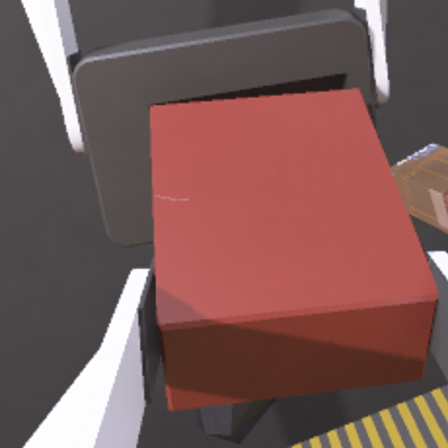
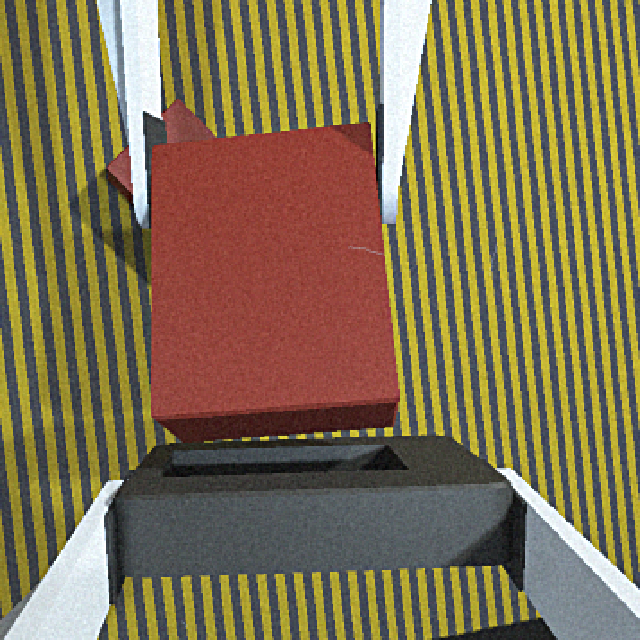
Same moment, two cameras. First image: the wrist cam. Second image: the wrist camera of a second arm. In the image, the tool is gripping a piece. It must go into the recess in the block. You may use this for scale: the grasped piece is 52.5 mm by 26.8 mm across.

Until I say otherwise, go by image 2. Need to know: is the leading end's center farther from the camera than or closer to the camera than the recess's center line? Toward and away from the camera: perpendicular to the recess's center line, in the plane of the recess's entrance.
Closer
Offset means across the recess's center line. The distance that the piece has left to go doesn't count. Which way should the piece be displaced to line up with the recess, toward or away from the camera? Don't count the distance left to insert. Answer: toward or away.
away
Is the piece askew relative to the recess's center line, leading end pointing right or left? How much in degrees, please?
1° right
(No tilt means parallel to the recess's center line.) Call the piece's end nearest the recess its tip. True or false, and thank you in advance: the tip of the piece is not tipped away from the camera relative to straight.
True
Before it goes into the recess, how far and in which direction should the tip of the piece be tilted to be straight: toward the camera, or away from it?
22° away from the camera
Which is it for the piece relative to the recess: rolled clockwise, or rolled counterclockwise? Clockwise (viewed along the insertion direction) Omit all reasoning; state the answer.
Clockwise
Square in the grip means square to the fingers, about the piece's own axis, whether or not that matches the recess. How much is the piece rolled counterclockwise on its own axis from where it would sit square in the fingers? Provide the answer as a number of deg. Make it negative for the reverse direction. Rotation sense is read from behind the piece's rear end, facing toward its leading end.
-1
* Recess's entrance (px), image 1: (256, 138)
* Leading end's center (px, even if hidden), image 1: (255, 137)
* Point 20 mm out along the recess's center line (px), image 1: (260, 162)
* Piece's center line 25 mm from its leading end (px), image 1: (269, 203)
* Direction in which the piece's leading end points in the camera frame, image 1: [-0.13, -0.60, 0.79]
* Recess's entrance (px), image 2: (281, 459)
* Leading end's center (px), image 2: (280, 424)
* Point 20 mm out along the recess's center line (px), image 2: (278, 373)
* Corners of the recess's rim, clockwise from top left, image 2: (172, 450), (387, 444), (409, 469), (155, 477)
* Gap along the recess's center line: 8.7 mm
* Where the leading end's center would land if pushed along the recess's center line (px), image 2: (281, 462)
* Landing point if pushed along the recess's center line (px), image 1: (254, 127)
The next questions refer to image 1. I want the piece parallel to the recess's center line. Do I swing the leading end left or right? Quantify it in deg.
1° right
